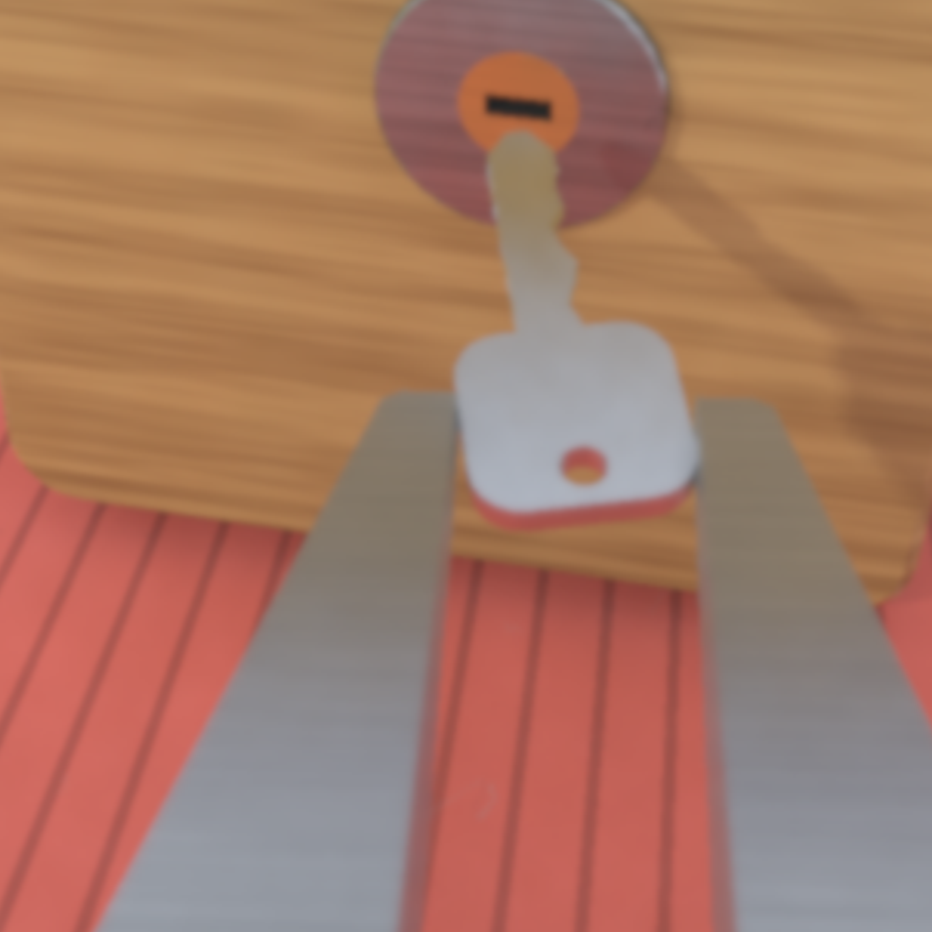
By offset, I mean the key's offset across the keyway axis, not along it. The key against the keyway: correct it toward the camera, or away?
away

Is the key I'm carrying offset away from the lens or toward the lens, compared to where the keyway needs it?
It's offset toward the lens.

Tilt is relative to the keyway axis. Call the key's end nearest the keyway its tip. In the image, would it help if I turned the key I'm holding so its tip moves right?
Yes

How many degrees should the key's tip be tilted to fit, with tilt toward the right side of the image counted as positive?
20°

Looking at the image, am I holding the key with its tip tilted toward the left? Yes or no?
Yes

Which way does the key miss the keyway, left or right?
right

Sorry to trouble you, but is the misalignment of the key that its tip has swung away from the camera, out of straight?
No
